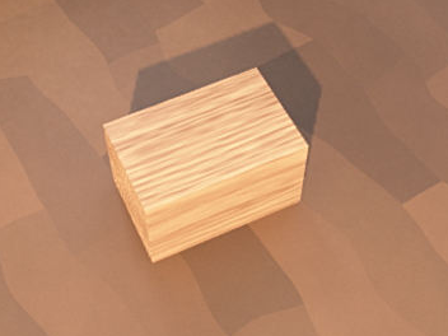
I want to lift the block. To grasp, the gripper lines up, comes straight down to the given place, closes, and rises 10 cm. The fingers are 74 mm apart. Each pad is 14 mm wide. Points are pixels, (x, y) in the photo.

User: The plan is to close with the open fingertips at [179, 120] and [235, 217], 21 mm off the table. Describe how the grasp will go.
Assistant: It's held firmly, and lifts cleanly.
